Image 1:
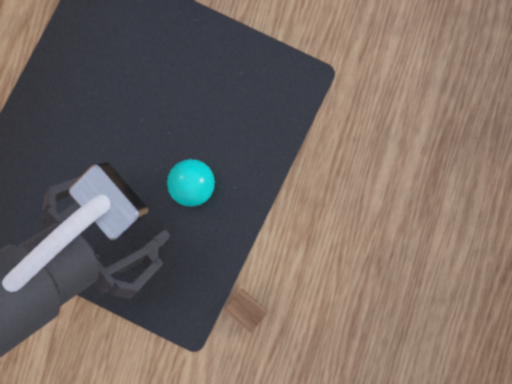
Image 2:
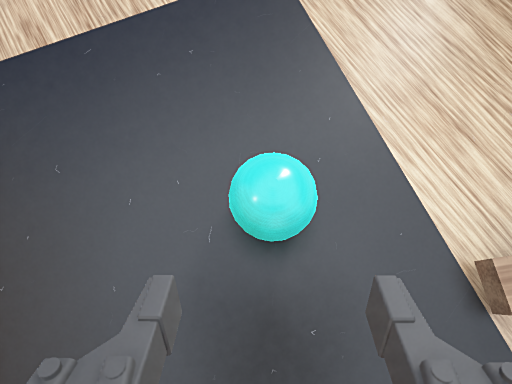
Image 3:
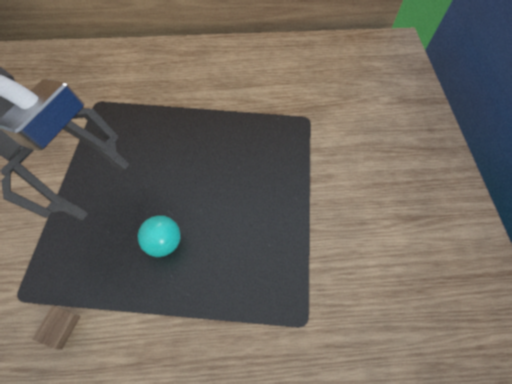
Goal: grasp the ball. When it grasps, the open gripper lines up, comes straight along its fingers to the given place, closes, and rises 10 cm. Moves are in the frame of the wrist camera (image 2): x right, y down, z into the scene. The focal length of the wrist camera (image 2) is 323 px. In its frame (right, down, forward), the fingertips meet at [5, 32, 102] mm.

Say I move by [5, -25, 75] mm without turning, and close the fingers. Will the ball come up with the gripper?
Yes

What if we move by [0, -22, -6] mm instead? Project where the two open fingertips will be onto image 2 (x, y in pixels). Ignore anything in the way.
[174, 227] and [375, 227]

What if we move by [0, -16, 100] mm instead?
[216, 218] and [312, 218]
